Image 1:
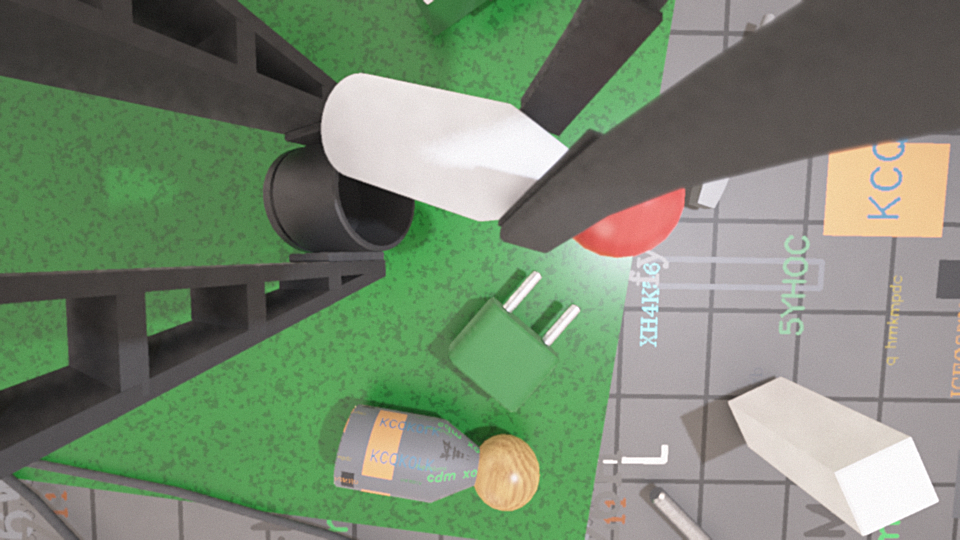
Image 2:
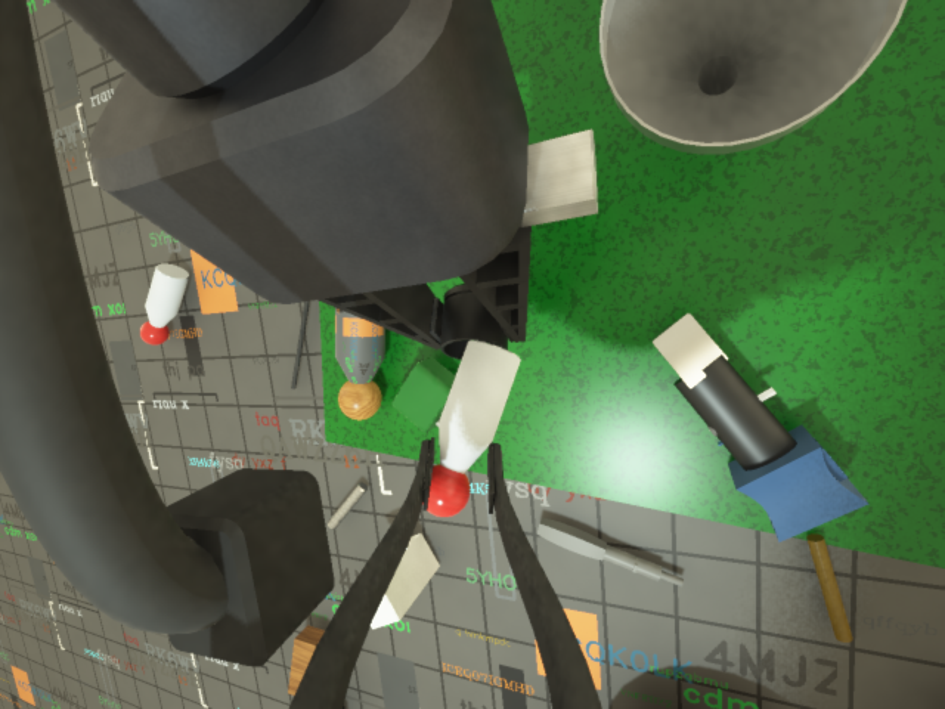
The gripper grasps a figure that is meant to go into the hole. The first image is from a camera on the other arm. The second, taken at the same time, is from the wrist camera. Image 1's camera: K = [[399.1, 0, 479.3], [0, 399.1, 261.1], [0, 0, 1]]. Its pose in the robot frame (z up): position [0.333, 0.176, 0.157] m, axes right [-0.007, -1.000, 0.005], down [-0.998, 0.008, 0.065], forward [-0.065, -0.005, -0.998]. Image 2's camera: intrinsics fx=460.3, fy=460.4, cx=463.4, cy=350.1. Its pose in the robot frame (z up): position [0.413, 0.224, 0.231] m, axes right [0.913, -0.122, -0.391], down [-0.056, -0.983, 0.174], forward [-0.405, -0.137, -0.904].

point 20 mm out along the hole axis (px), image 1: (453,183)
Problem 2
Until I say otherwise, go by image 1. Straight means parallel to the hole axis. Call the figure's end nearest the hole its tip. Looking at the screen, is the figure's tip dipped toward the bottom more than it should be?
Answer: No
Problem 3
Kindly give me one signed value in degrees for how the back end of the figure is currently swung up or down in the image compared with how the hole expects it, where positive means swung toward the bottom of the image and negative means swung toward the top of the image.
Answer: +21°
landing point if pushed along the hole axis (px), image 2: (495,340)
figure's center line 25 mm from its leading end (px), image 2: (471,414)
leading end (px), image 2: (494,349)
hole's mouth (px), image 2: (473,351)
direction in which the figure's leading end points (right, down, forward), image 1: [-0.86, -0.33, 0.38]
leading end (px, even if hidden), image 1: (359,127)
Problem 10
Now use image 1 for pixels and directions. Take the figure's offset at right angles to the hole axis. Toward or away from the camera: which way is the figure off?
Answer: Toward the camera
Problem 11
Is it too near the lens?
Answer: Yes
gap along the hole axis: 3.6 mm
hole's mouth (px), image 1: (379,193)
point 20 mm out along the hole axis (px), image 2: (471,400)
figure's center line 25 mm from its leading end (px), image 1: (463,156)
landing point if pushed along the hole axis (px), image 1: (347,130)
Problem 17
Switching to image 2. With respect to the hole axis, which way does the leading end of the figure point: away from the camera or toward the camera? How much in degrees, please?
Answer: 11 degrees toward
